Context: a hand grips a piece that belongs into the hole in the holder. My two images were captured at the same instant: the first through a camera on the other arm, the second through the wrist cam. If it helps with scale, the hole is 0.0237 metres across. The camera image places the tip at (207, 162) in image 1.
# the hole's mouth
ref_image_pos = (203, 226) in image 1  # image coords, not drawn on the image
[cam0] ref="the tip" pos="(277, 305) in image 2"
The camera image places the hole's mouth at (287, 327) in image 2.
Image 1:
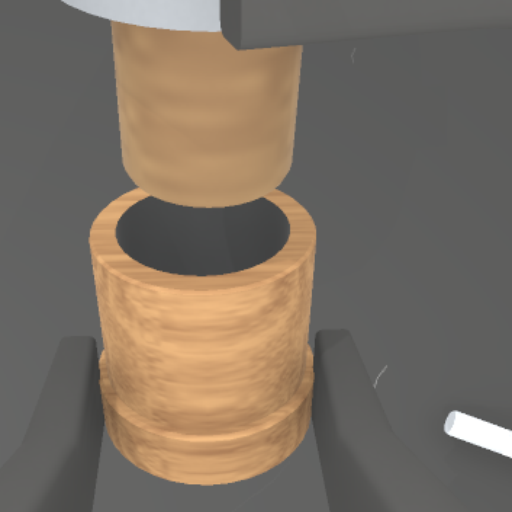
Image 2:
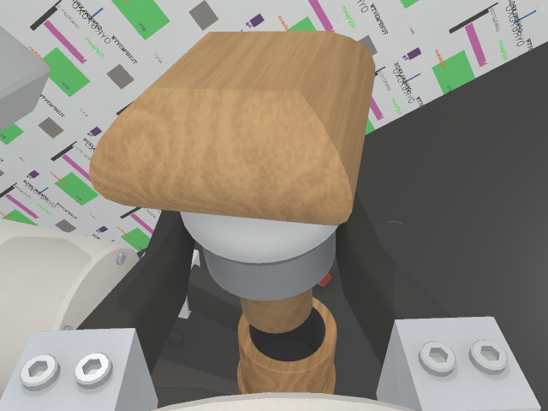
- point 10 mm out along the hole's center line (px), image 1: (201, 158)
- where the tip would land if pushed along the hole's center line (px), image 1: (209, 238)
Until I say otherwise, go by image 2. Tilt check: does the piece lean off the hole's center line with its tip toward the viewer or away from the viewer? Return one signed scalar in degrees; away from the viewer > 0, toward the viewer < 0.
0
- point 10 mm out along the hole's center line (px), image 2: (287, 306)
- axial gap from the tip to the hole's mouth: 10.8 mm
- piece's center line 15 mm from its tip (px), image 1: (207, 41)
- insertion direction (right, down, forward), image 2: [0.00, 0.79, 0.61]
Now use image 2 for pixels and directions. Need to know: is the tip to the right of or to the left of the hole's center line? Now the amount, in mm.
left, 3.1 mm
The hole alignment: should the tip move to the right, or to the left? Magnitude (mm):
right, 3.1 mm
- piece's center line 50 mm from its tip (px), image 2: (259, 162)
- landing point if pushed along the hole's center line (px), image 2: (277, 327)
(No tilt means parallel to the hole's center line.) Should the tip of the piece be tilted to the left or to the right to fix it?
The tip should be tilted to the left.
